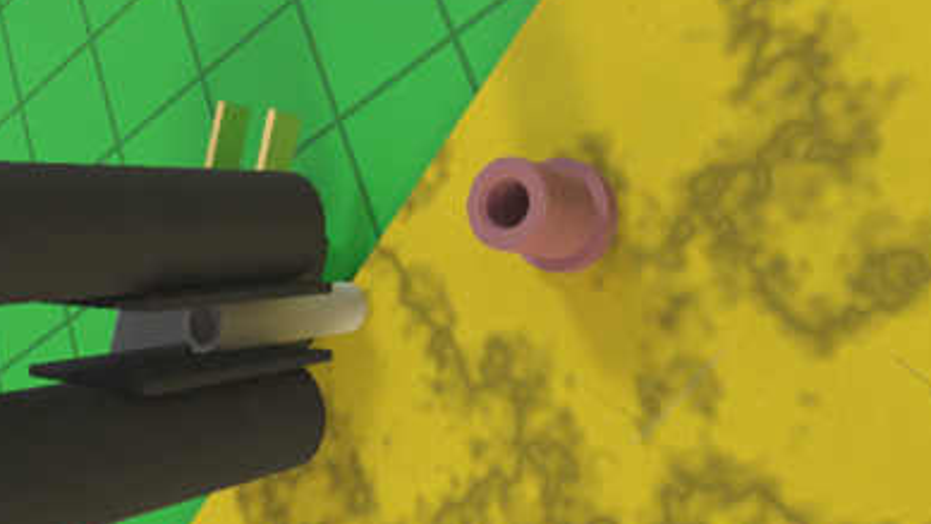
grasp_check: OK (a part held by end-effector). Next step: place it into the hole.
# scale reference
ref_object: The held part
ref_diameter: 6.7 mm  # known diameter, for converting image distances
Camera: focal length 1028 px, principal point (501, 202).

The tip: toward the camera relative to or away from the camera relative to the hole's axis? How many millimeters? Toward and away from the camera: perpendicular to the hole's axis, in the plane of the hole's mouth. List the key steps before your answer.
Tip at (346, 306), hole at (504, 203)
Gap along the axis ≈ 12.1 mm
Pushed straight in, it lands at (402, 309)
Its miss has a component of 87.2 px away from the camera
Scale that way ≈ 5.76 px/mm
Offset = 87.2 / 5.76 = 15.1 mm
Answer: away, 15.1 mm

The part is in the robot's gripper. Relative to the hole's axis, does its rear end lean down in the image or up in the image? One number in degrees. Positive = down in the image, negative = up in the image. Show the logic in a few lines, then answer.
Tip at (346, 306)
20 mm back along its center line: (233, 321)
If it were straight, that would be at (233, 301)
The difference has a component of 20.3 px down in the image
At about 8.51 px/mm, that's 20.3 / 8.51 = 2.4 mm
Its rear end leans asin(2.4 / 20) = 7° that way, so its tip points up in the image
Answer: 7

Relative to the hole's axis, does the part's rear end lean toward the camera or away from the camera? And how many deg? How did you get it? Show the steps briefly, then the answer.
Tip at (346, 306)
20 mm back along its center line: (233, 321)
If it were straight, that would be at (233, 301)
The difference has a component of 1.5 px toward the camera
At about 5.92 px/mm, that's 1.5 / 5.92 = 0.3 mm
Its rear end leans asin(0.3 / 20) = 1° that way, so its tip points away from the camera
Answer: toward, 1 degree

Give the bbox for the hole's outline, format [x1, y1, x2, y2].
[483, 177, 526, 228]

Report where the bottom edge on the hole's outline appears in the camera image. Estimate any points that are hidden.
(501, 228)

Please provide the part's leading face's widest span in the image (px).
50 px

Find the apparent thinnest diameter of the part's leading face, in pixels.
37 px

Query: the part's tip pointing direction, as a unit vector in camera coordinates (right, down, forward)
[0.54, 0.00, 0.84]

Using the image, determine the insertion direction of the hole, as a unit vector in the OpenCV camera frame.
[0.54, 0.12, 0.83]

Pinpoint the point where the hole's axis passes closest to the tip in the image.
(453, 191)
